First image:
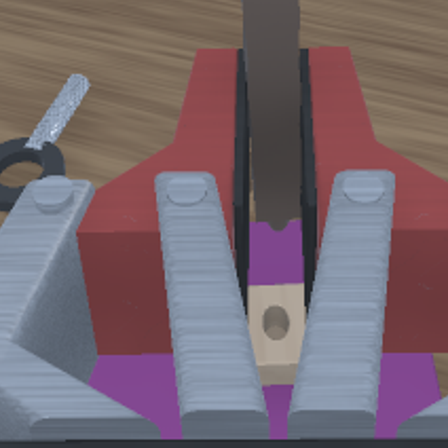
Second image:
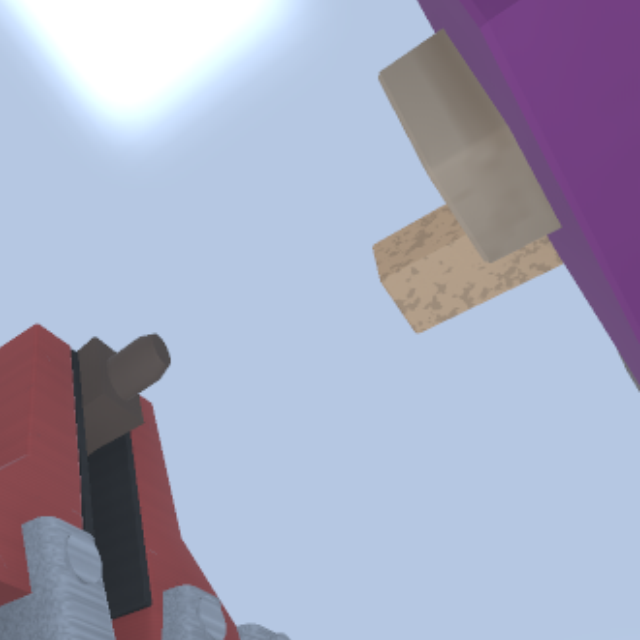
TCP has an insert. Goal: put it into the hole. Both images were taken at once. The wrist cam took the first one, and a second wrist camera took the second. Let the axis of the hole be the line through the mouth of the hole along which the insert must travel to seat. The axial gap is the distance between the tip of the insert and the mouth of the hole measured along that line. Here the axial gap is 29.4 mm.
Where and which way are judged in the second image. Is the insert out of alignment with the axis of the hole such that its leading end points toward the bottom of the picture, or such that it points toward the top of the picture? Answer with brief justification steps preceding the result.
Leading end at [161, 349]
10 mm back along its center line: [92, 397]
If it were straight, that would be at [90, 390]
The difference has a component of 6.9 px toward the bottom of the picture
At about 8.74 px/mm, that's 6.9 / 8.74 = 0.8 mm
Its rear end leans asin(0.8 / 10) = 5° that way, so its leading end points toward the top of the picture
Final answer: Up
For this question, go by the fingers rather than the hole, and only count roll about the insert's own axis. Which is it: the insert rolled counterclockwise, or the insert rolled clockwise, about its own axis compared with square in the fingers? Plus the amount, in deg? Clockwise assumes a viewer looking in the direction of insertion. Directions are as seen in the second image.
Counterclockwise, 5°
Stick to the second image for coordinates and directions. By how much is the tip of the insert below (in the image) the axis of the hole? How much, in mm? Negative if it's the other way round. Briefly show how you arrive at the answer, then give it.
Leading end at [161, 349], hole at [430, 168]
Gap along the axis ≈ 29.4 mm
Pushed straight in, it lands at [440, 188]
Its miss has a component of 22.3 px toward the bottom of the picture
Scale that way ≈ 11.39 px/mm
Offset = 22.3 / 11.39 = 2.0 mm
Final answer: 2.0
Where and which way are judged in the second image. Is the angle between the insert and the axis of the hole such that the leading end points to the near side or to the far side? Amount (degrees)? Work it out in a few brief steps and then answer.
Leading end at [161, 349]
10 mm back along its center line: [92, 397]
If it were straight, that would be at [90, 390]
The difference has a component of 2.2 px to the near side
At about 4.17 px/mm, that's 2.2 / 4.17 = 0.5 mm
Its rear end leans asin(0.5 / 10) = 3° that way, so its leading end points to the far side
Final answer: Far side, 3°
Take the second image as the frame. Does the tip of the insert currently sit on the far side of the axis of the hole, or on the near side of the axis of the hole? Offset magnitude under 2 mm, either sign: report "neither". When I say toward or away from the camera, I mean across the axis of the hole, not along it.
Near side
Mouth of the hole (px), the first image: [275, 321]
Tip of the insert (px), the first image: [277, 218]
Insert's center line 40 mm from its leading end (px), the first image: [269, 26]
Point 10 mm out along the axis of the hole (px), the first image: [275, 283]
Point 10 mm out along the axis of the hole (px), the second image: [325, 231]
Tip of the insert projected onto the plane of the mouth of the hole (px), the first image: [279, 338]
